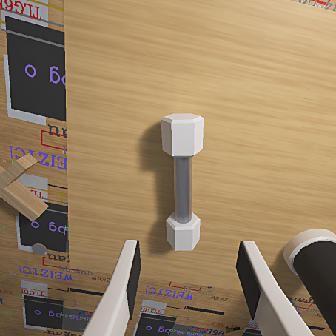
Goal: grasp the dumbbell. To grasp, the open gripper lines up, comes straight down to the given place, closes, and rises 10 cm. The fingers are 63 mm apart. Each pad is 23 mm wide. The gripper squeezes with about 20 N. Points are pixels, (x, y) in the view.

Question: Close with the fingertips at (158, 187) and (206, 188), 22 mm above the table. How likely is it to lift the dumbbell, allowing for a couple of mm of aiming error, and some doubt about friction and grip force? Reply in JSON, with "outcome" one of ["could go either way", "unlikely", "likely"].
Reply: {"outcome": "could go either way"}
